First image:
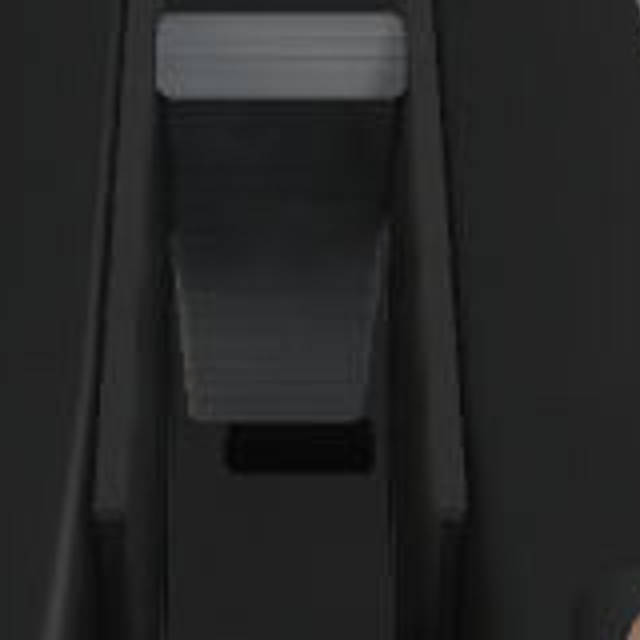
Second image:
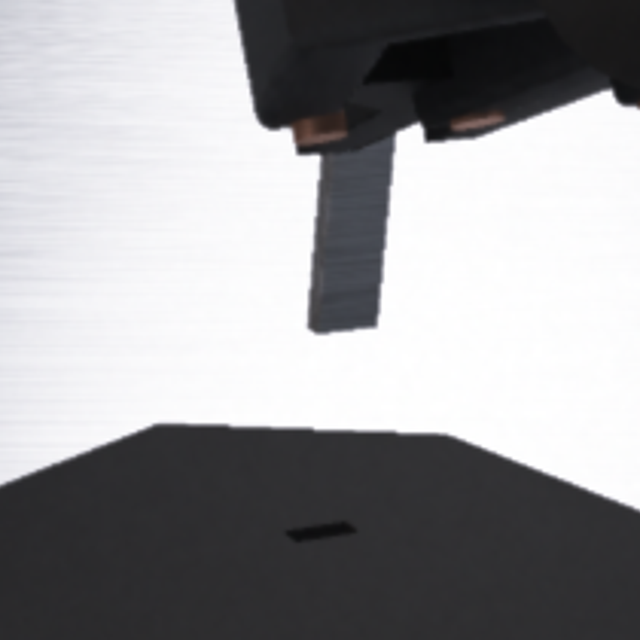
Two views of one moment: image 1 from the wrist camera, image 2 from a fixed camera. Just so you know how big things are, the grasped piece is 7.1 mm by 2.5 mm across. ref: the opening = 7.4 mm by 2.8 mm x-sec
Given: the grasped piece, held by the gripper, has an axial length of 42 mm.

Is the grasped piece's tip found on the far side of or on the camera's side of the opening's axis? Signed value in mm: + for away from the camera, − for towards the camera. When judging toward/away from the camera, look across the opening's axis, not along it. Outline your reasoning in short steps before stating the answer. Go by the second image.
Bottom at x=342, y=327, opening at x=321, y=531
Gap along the axis ≈ 23.2 mm
Pushed straight in, it lands at x=322, y=543
Its miss has a component of 11.9 px towards the camera
Scale that way ≈ 4.32 px/mm
Offset = 11.9 / 4.32 = 2.8 mm
Answer: -2.8

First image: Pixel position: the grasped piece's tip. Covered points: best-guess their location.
x=275, y=390

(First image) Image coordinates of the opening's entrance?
x=300, y=445

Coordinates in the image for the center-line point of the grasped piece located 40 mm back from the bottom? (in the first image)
x=280, y=73

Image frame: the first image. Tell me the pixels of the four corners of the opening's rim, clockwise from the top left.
x=225, y=416, x=375, y=417, x=375, y=475, x=224, y=473

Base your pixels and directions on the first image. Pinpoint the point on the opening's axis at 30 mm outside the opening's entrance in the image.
x=307, y=290

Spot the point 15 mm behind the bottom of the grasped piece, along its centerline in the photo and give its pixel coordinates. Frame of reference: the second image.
x=355, y=179

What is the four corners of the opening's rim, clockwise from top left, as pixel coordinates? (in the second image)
x=282, y=531, x=346, y=521, x=359, y=532, x=295, y=542

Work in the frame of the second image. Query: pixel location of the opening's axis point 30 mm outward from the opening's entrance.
x=346, y=250

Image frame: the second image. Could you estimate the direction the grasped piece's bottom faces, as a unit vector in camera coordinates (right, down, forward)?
[-0.11, 0.89, 0.44]

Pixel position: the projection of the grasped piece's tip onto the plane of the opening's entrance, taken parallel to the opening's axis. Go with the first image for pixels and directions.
x=274, y=496

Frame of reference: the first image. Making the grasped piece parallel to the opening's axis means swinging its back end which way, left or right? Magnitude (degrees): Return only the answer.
0 deg

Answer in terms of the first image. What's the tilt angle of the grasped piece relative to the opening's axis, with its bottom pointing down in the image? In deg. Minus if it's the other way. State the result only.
1

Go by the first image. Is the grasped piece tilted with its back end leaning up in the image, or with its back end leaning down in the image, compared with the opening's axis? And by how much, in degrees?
Up, 1 deg
